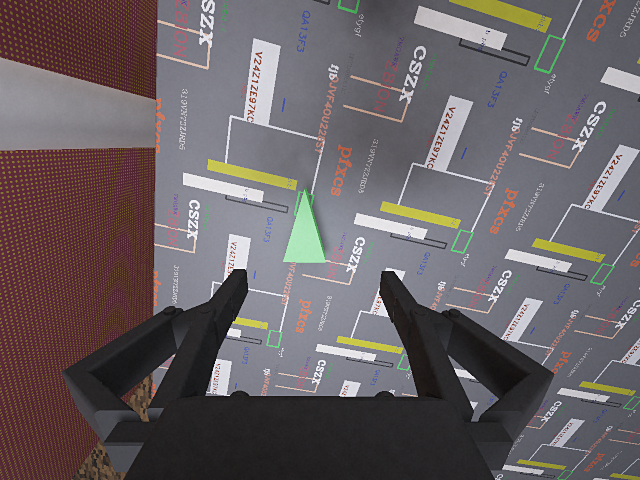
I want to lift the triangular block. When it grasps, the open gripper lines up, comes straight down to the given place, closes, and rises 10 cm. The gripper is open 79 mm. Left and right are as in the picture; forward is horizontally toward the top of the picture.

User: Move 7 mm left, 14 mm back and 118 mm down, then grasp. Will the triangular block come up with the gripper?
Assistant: Yes
